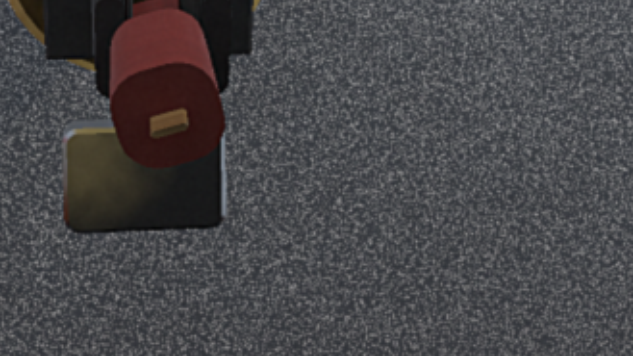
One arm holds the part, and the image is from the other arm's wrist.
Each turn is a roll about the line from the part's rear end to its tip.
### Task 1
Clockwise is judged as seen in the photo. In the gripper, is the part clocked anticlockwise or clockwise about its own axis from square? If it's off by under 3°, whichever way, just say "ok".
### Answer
Anticlockwise
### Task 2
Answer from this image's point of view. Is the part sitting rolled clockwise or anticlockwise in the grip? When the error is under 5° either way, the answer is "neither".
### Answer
Anticlockwise
